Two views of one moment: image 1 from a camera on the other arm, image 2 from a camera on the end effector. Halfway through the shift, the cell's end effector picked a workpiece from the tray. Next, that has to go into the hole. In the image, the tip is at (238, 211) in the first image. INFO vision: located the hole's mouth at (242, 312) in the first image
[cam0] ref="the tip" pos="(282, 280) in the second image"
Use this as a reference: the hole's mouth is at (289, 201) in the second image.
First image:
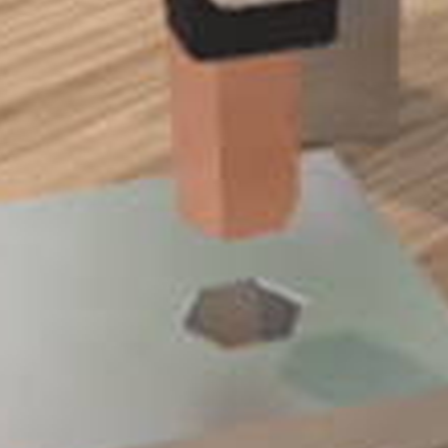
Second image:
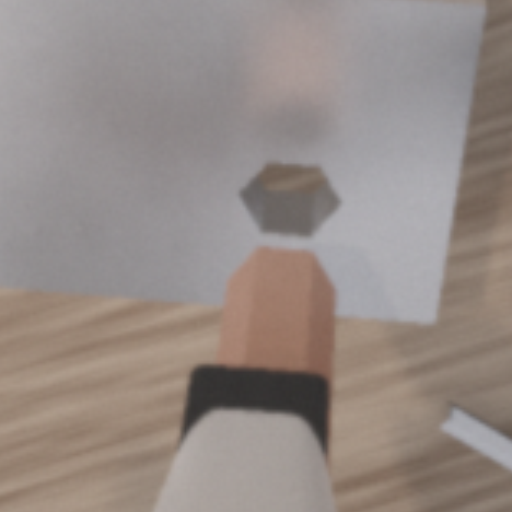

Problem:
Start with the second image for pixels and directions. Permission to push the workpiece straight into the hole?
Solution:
Yes. It's lined up and straight, so guide it straight in.
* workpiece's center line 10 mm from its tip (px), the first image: (235, 107)
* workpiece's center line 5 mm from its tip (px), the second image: (278, 323)
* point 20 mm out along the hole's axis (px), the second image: (276, 365)
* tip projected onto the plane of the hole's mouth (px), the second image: (289, 200)
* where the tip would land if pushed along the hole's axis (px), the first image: (241, 312)
